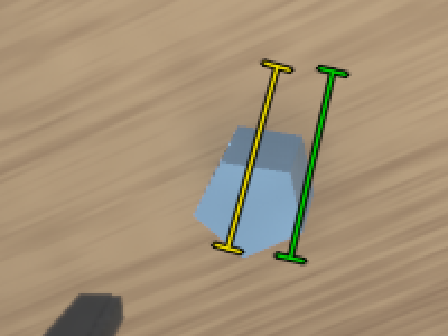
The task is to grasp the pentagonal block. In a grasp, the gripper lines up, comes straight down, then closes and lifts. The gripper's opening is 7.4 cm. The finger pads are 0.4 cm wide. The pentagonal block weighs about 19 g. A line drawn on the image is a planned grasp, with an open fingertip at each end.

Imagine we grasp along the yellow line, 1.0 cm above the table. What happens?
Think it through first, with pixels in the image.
Open fingertips: (227, 248) and (277, 66)
Way in: clear.
The fingers overlap it by 1.3 cm from their tips.
Width at the pads: 3.0 cm
Once gripped, the pads press on it about 20° from head-on.
Weight: about 19 g
Center of mass: (257, 188), 0.5 cm horizontally from the middle of where it's gripped
The pads can hold that.
Answer: It's held firmly, and lifts cleanly.
